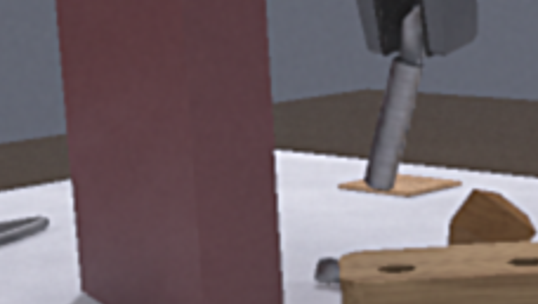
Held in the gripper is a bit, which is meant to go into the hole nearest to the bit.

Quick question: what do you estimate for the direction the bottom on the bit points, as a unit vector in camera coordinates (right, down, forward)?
[-0.25, 0.91, 0.34]
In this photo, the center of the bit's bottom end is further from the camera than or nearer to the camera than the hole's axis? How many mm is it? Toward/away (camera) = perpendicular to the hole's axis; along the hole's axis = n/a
Hard to tell from this view: somewhere between 2 mm nearer and 9 mm further. I'd look again from closer, or from another side.
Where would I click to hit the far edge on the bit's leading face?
(378,182)
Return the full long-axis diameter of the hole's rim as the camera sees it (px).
39
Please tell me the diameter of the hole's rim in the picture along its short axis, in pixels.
8
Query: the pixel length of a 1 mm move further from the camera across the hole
1.0
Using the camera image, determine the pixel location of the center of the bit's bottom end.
(377,186)
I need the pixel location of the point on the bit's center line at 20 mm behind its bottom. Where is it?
(398,100)
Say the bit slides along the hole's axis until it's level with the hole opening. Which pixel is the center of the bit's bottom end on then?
(381,264)
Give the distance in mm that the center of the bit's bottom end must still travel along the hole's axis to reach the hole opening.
18 mm
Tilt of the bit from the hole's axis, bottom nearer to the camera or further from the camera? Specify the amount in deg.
9° further
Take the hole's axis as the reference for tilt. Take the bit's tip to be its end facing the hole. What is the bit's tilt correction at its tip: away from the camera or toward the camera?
The tip needs 9° toward the camera.
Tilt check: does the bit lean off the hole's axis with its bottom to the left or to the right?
Left
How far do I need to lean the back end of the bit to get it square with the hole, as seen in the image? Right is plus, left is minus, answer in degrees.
-16°
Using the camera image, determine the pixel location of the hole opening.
(397,268)
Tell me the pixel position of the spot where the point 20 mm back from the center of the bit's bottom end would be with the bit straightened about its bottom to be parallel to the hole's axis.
(373,95)
